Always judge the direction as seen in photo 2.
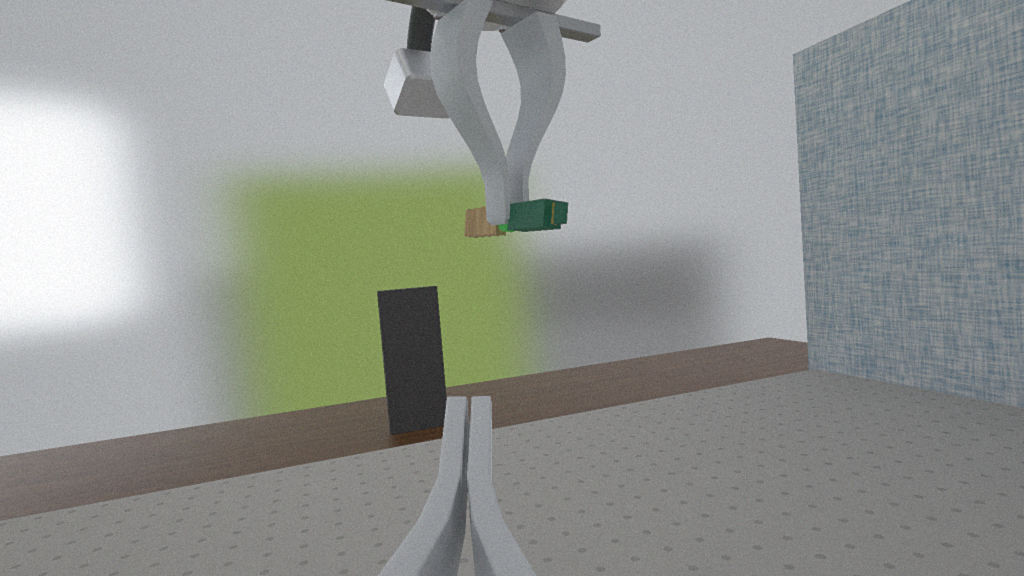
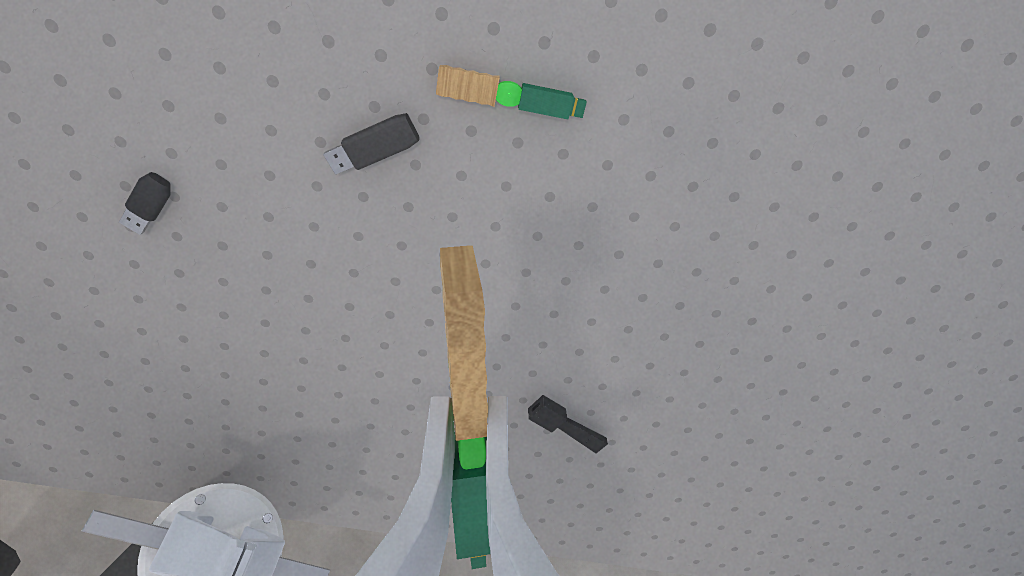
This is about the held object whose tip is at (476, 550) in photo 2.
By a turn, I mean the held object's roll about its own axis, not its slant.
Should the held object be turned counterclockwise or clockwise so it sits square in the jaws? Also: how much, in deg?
Clockwise, 9 degrees

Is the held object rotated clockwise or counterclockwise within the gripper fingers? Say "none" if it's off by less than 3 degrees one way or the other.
Counterclockwise

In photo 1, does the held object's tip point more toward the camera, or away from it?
Toward
